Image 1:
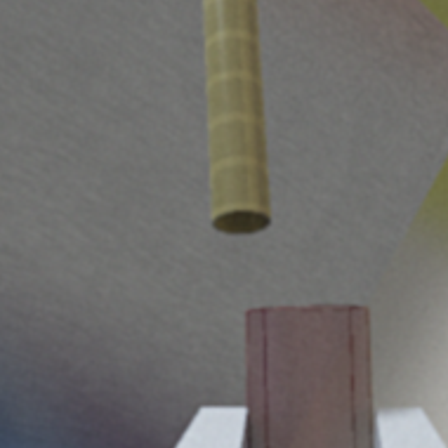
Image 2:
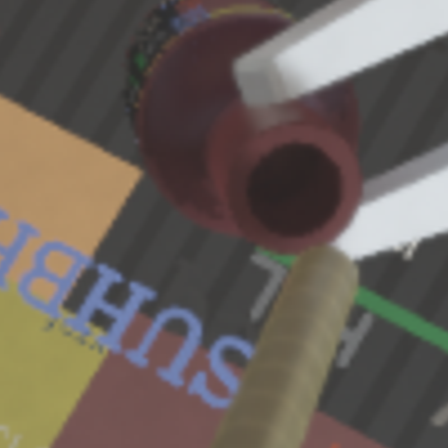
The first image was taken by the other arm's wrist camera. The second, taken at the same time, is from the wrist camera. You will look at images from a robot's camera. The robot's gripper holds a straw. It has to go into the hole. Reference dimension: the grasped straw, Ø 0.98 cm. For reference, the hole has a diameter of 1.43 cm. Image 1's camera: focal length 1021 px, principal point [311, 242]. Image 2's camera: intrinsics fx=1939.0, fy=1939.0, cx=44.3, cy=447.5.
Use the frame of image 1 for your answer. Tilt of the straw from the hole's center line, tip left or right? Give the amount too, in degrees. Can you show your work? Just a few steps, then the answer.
Tip at [241, 222]
30 mm back along its center line: [233, 69]
If it were straight, that would be at [238, 45]
The difference has a component of 6.8 px left
At about 5.8 px/mm, that's 6.8 / 5.8 = 1.2 mm
Its back end leans asin(1.2 / 30) = 2° that way, so its tip points right
Answer: 2° right

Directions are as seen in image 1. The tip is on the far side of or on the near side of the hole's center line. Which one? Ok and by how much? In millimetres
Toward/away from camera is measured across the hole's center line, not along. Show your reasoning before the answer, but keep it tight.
Image 1: tip at [241, 222], hole at [307, 308]
Image 2: tip at [324, 277], hole at [295, 190]
Let g be the gap along the axis, d the offset away from image 1's camera, and s the offset to the right in image 1
s ≈ -10.4 mm
In image 1 it looks 14.5 mm out along the axis: 1.0 g - 0.04 d = 14.5
In image 2 it looks -3.9 mm across the axis (right is positive): -0.97 d + 0.25 s = -3.9
Solving: g = 14.6 mm, d = 1.3 mm
Answer: 1.3 mm to the far side

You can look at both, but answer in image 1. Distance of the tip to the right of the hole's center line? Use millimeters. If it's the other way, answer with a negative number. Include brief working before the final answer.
Tip at [241, 222], hole at [307, 308]
Gap along the axis ≈ 14.5 mm
Pushed straight in, it lands at [243, 310]
Its miss has a component of 63.7 px left
Scale that way ≈ 6.14 px/mm
Offset = 63.7 / 6.14 = 10.4 mm
Answer: -10.4

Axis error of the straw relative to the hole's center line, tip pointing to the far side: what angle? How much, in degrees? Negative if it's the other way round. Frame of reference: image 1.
-18

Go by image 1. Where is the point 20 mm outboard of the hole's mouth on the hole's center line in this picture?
[303, 187]

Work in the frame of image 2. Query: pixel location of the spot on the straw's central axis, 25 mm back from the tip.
[297, 345]

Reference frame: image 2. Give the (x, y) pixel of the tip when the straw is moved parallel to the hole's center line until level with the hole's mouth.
[311, 256]
